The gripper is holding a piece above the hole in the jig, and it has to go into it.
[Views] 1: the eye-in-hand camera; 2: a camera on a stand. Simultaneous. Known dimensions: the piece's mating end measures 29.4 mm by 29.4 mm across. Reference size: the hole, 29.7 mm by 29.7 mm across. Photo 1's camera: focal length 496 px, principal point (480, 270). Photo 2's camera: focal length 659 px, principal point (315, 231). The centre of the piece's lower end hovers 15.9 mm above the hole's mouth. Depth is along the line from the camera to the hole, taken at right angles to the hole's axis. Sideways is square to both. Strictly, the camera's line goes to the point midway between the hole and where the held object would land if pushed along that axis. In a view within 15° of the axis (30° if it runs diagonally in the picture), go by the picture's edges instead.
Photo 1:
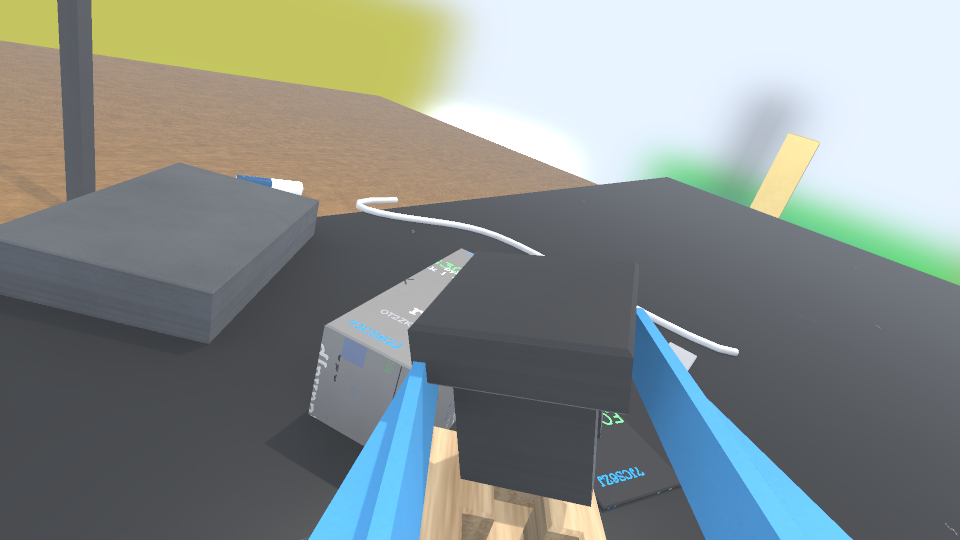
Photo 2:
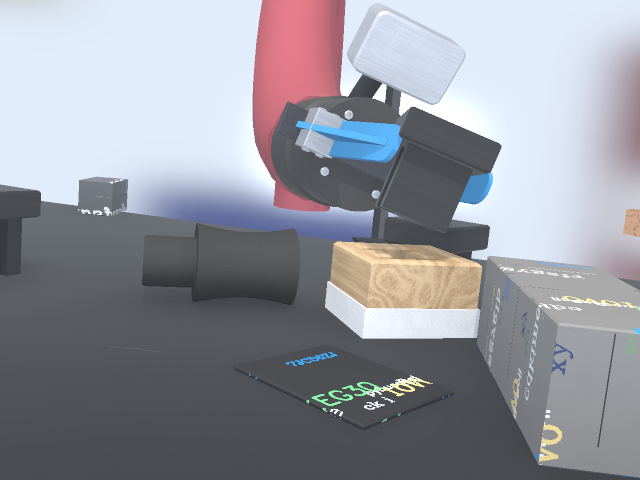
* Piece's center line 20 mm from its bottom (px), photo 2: (426, 177)
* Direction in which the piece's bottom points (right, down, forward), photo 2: [-0.39, 0.92, 0.03]
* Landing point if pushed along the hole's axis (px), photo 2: (404, 254)
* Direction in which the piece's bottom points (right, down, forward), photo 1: [0.05, 0.92, 0.39]

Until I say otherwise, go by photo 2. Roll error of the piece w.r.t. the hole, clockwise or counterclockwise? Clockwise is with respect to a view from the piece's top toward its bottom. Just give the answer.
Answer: Clockwise

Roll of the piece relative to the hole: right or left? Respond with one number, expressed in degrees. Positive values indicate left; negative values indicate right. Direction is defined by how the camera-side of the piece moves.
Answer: +17

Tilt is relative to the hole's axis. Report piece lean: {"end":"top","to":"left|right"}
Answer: {"end":"top","to":"right"}

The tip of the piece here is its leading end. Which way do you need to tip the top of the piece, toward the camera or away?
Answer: toward

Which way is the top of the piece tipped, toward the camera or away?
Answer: away
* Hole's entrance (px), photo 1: (520, 500)
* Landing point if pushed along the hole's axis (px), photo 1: (517, 491)

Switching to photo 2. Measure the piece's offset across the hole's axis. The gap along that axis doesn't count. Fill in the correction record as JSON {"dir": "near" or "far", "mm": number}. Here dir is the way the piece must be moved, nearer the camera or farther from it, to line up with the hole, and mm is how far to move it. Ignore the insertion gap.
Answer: {"dir": "far", "mm": 2}

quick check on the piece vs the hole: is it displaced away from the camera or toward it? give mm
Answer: toward the camera, 2 mm

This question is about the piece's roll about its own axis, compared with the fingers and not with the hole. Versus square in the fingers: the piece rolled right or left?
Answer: Left
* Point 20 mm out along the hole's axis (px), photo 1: (546, 441)
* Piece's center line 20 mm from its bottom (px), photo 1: (536, 378)
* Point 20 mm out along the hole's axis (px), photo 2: (405, 209)
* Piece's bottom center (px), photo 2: (408, 219)
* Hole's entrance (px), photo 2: (400, 252)
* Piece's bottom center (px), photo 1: (536, 446)

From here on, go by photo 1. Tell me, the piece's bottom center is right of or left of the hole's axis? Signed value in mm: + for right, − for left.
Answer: -2

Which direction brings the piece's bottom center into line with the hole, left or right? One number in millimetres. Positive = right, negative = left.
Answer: +2
